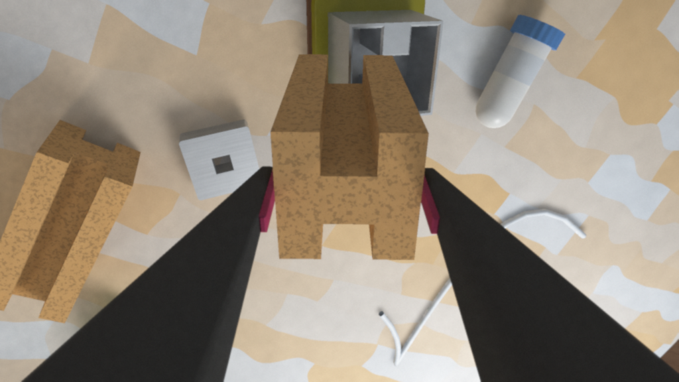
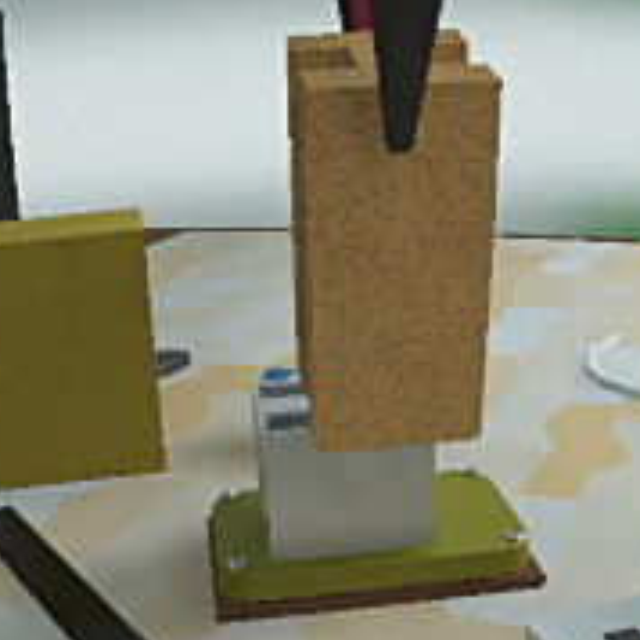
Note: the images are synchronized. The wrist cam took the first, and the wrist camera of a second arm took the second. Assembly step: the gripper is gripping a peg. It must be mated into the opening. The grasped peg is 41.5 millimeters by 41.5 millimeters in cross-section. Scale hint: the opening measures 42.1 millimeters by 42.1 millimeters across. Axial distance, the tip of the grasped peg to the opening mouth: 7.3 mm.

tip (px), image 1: [344, 100]
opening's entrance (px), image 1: [394, 73]
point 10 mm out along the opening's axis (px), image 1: [402, 78]
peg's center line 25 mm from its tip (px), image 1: [345, 118]
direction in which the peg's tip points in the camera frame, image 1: [0.00, -0.49, 0.87]
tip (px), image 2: [384, 400]
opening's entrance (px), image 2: [337, 399]
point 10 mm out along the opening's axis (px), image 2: [335, 365]
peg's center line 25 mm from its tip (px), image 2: [385, 317]
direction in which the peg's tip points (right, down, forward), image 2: [0.01, 0.79, 0.61]
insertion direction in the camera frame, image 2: [0.04, 0.93, 0.37]
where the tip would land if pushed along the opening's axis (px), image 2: [385, 427]
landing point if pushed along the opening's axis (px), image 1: [340, 95]
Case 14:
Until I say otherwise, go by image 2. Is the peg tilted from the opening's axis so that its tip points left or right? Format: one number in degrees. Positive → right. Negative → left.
-2
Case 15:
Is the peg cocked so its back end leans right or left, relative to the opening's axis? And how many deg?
2° right
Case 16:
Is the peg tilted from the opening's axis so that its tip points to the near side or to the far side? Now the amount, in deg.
16° to the far side
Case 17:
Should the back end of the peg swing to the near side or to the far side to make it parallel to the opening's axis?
far side
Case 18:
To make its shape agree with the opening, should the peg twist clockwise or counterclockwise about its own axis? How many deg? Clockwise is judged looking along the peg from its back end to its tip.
0°
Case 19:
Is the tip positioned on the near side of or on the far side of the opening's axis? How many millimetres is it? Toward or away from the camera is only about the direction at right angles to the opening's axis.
25.3 mm to the near side
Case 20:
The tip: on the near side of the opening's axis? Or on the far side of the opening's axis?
near side
